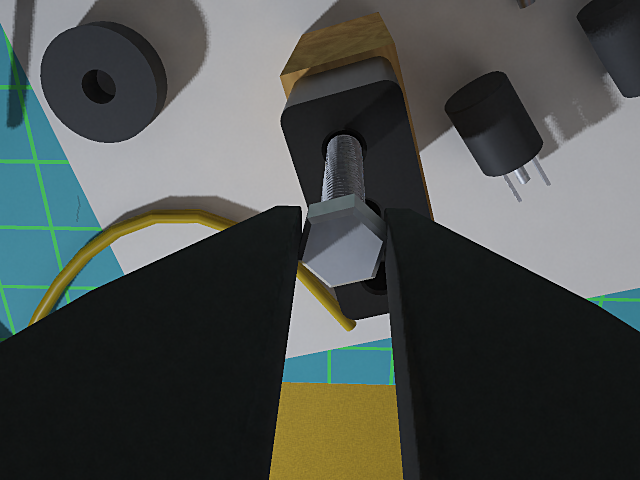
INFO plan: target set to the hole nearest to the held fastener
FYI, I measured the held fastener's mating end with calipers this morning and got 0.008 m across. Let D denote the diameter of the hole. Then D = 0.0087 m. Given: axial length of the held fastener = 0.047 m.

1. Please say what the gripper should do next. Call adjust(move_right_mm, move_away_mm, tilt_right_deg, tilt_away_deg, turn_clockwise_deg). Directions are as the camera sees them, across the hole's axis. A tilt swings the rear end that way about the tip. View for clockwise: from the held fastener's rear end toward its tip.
adjust(0.0, 0.3, 0, 0, 0)
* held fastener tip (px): [344, 150]
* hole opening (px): [344, 149]
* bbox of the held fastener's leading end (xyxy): [327, 134, 361, 166]
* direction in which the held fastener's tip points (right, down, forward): [0.04, -0.45, 0.89]
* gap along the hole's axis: 1.6 mm
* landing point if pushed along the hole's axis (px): [344, 148]
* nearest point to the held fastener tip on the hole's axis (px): [344, 152]
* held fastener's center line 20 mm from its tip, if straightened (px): [343, 183]
